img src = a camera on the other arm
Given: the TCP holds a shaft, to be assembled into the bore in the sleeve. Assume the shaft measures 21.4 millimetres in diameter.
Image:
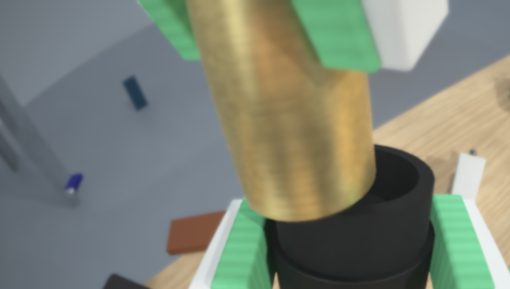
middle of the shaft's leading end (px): (308, 176)
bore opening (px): (352, 171)
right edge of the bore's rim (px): (417, 170)
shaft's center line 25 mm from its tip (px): (277, 18)
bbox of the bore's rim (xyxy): [286, 147, 419, 205]
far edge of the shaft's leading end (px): (310, 144)
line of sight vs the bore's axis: 65 degrees
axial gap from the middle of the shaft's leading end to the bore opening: 2.5 mm
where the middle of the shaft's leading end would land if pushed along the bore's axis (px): (309, 190)
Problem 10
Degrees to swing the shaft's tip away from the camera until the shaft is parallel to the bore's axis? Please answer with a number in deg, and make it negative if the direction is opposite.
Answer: -8
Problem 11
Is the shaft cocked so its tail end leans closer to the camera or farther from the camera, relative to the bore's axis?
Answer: closer
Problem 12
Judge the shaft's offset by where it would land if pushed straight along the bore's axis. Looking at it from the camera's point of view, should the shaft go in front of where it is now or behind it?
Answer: behind
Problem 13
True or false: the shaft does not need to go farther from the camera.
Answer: False
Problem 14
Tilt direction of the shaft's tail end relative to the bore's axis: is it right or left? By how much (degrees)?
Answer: left, 7 degrees
